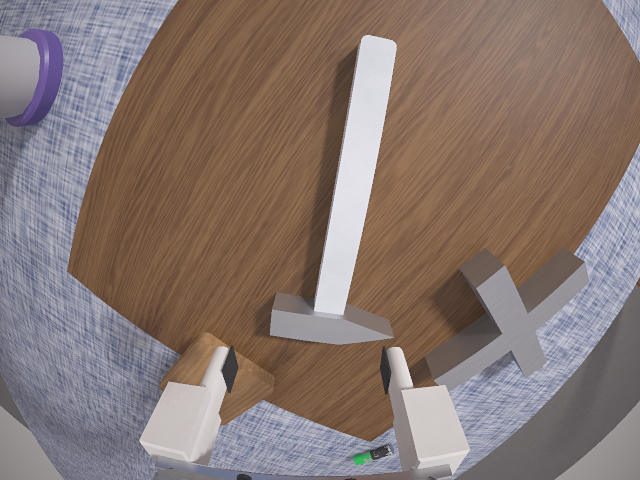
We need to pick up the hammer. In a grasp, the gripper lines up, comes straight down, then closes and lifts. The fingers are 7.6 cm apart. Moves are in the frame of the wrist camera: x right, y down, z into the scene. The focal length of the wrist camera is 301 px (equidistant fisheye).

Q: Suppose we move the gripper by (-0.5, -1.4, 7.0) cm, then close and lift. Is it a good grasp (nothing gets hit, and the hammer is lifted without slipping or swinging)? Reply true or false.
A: true
